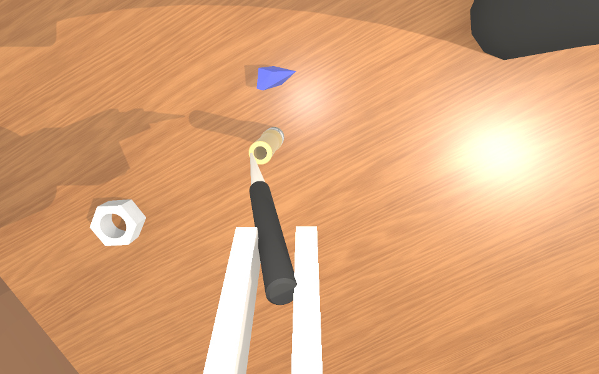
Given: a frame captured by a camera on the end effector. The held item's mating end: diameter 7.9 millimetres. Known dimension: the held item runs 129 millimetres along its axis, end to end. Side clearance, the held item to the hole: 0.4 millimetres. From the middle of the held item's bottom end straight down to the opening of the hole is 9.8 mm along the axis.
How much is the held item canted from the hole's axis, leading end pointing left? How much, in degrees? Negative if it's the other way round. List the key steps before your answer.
Leading end at (251,153)
50 mm back along its center line: (258,185)
If it were straight, that would be at (235,169)
The difference has a component of 22.0 px right
At about 2.09 px/mm, that's 22.0 / 2.09 = 10.5 mm
Its tail end leans asin(10.5 / 50) = 12° that way, so its leading end points left
Answer: 12
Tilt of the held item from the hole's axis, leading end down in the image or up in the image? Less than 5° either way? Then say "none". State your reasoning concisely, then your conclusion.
Leading end at (251,153)
50 mm back along its center line: (258,185)
If it were straight, that would be at (235,169)
The difference has a component of 17.2 px down in the image
At about 2.05 px/mm, that's 17.2 / 2.05 = 8.4 mm
Its tail end leans asin(8.4 / 50) = 10° that way, so its leading end points up in the image
Answer: up
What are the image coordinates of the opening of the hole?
(260,152)
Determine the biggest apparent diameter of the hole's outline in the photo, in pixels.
14
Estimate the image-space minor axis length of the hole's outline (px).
13
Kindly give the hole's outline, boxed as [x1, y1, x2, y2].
[253, 146, 266, 159]
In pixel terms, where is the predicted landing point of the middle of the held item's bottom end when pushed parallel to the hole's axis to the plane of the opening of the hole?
(253,151)
